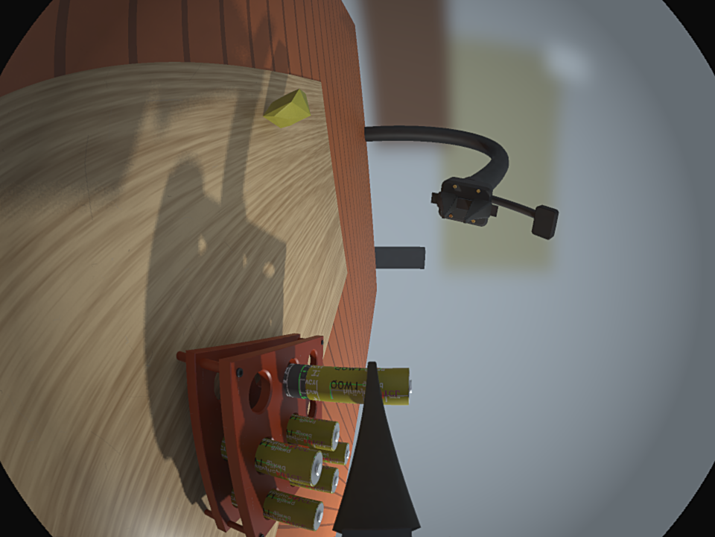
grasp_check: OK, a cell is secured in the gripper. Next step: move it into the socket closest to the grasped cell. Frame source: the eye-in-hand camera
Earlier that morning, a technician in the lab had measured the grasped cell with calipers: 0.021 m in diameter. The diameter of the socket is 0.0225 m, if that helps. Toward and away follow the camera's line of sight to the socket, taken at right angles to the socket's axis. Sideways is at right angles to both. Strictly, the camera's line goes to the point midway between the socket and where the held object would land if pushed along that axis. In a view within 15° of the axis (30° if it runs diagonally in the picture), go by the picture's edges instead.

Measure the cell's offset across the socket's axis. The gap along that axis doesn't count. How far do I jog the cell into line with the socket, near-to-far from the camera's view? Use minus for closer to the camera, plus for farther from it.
+10 mm
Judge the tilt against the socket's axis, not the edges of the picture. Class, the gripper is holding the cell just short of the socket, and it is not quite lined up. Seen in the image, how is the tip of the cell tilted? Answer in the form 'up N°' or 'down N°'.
down 2.2°
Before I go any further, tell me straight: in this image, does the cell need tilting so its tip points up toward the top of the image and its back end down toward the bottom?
Yes
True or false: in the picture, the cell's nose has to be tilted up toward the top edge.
True
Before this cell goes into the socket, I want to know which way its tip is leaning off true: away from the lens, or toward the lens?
Away from the lens
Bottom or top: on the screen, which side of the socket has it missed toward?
bottom
